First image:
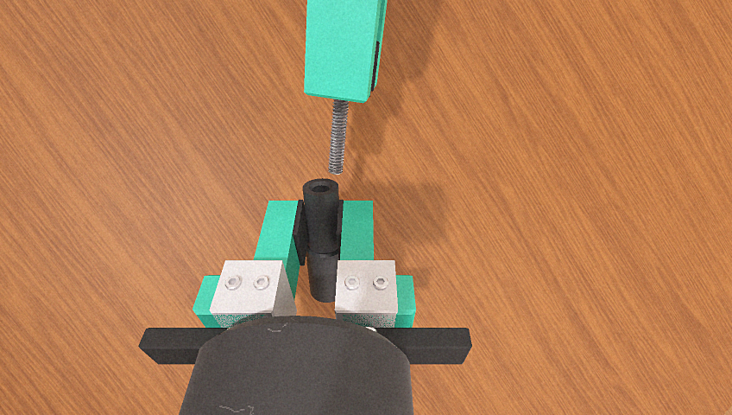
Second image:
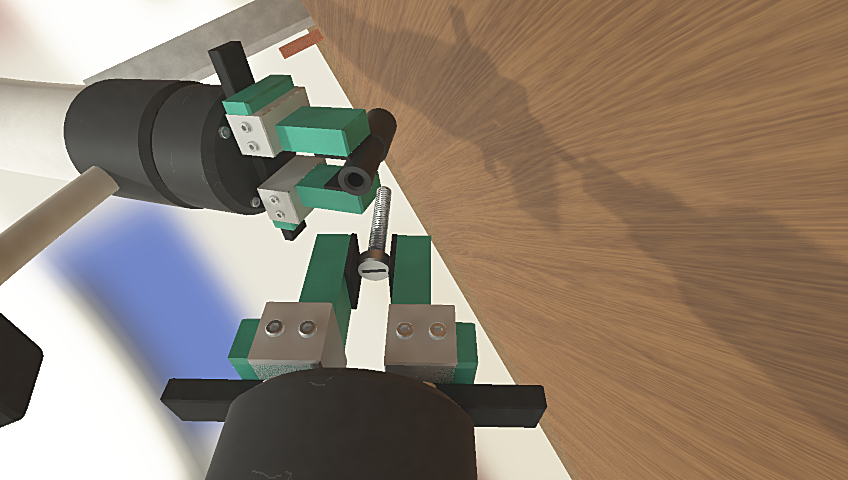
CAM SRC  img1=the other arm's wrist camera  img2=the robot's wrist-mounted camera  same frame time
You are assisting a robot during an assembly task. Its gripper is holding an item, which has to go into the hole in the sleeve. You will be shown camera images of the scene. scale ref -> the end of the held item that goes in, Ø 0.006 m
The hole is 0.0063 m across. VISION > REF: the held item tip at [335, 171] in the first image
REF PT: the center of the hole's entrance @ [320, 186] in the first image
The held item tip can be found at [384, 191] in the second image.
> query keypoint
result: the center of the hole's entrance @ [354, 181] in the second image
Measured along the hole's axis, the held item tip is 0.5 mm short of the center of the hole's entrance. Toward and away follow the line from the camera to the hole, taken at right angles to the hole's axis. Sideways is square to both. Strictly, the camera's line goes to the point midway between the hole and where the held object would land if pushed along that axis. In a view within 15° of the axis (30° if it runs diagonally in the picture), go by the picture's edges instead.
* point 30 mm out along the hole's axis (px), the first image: [314, 104]
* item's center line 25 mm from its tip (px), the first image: [340, 107]
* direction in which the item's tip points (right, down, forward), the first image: [-0.12, 0.88, 0.46]
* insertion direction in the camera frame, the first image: [0.00, 0.85, 0.53]
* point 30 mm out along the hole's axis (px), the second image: [333, 229]
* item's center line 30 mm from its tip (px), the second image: [376, 248]
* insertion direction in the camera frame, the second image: [0.11, -0.64, 0.76]
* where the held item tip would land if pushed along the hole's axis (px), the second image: [384, 190]
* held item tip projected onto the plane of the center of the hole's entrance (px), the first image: [335, 173]
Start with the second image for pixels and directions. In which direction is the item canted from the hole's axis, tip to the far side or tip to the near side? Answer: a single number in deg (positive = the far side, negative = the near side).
-4
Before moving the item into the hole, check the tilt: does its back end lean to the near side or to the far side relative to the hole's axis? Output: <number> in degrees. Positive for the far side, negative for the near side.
4
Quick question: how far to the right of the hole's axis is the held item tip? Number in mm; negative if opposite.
11.8
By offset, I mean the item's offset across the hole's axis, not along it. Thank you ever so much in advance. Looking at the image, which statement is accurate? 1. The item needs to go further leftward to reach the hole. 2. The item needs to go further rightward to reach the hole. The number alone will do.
1
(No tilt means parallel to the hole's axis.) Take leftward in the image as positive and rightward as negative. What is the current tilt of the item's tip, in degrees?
7°
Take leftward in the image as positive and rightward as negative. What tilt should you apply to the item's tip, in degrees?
-7°
